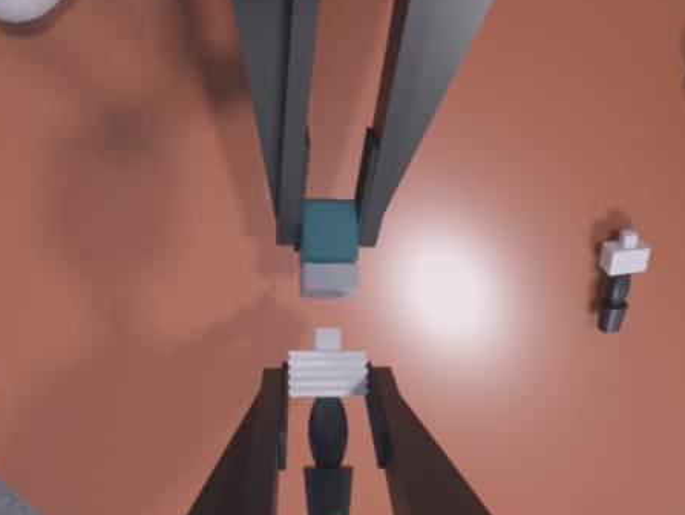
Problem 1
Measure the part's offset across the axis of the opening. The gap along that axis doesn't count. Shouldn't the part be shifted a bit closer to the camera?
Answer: No
